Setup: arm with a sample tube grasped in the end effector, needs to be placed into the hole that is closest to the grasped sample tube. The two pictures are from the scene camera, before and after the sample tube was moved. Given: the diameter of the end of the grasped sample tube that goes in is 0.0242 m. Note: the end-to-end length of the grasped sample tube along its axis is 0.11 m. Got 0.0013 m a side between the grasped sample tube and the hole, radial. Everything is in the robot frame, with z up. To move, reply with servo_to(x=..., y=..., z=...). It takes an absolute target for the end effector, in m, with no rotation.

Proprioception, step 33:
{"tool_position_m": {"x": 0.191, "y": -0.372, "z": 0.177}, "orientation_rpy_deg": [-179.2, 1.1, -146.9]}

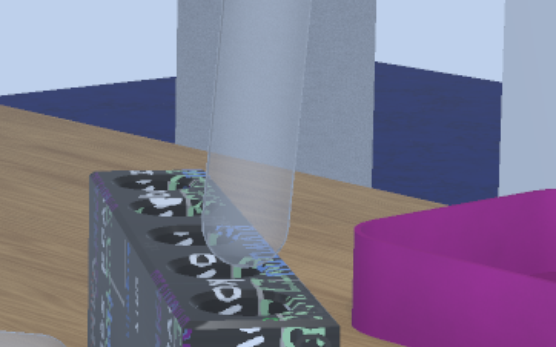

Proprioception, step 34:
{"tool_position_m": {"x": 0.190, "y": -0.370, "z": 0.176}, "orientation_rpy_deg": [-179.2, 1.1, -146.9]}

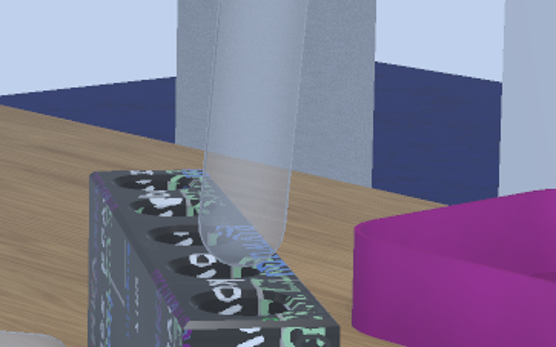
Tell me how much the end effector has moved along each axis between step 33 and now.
{"x": -0.001, "y": 0.002, "z": -0.001}
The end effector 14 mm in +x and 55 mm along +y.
servo_to(x=0.204, y=-0.315, z=0.176)
